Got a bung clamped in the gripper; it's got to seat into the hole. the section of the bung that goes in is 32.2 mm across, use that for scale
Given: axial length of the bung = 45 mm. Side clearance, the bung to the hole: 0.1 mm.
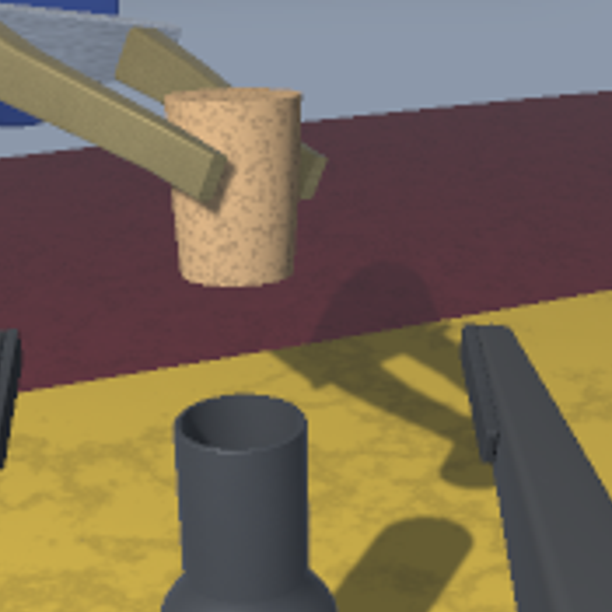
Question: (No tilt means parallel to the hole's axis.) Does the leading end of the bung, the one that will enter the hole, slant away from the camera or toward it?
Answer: toward
